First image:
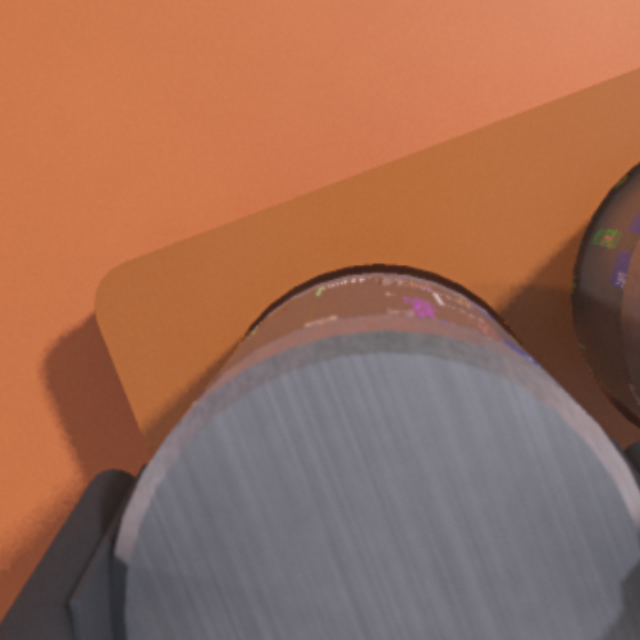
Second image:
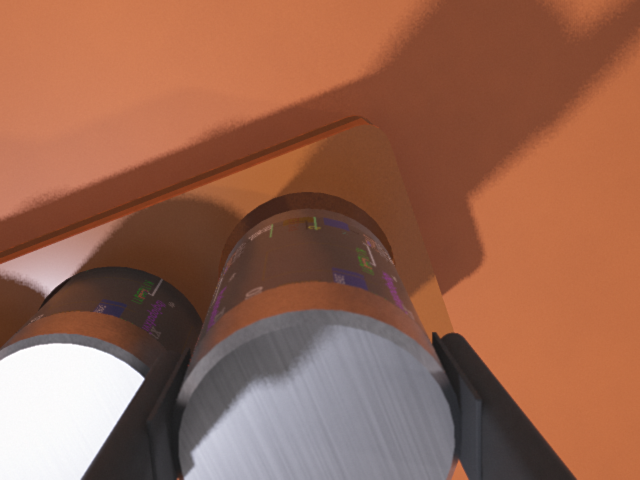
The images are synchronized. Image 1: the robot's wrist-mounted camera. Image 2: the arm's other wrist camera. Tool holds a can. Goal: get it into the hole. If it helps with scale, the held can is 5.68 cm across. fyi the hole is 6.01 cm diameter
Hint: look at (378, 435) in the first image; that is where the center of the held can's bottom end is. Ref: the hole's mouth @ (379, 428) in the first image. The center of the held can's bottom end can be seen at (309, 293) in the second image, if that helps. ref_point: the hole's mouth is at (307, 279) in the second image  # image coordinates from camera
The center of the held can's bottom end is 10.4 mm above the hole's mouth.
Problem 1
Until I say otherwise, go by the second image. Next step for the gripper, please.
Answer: It's lined up and straight, so guide it straight in.
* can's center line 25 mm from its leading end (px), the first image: (380, 472)
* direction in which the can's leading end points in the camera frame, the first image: [-0.02, -0.07, 1.00]
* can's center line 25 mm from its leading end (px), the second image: (310, 326)
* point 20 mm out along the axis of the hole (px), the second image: (309, 302)
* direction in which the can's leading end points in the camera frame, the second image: [-0.03, -0.29, 0.96]
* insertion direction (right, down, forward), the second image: [-0.04, -0.29, 0.95]
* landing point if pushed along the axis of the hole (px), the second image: (308, 281)
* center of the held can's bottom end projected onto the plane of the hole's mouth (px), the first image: (378, 423)
